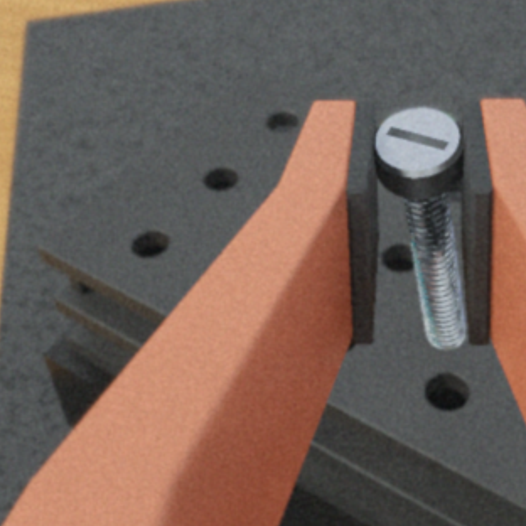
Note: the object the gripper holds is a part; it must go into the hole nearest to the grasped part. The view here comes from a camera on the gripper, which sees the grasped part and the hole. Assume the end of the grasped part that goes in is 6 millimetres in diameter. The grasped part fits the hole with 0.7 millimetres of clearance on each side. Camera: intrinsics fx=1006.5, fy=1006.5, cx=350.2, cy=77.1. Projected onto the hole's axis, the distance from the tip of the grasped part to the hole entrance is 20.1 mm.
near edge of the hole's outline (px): (446, 409)
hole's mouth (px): (447, 390)
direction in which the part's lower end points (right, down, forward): [0.15, 0.72, 0.68]

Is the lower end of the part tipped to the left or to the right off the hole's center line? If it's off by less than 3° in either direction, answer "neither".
right

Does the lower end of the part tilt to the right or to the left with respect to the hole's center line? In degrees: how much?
5.4° right
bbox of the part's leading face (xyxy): [427, 317, 465, 351]
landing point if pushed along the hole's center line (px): (444, 414)

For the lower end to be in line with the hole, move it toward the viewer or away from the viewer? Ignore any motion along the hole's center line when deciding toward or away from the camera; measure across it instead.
away

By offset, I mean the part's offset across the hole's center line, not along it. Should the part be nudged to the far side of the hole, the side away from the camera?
Yes
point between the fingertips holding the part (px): (419, 172)
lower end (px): (446, 334)
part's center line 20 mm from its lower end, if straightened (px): (448, 240)
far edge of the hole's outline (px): (447, 372)
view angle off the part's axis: 31.9°

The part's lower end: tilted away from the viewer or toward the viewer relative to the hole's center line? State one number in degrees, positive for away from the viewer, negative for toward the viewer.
7.8

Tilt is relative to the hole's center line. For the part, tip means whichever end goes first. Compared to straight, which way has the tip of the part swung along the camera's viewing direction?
Away from the camera
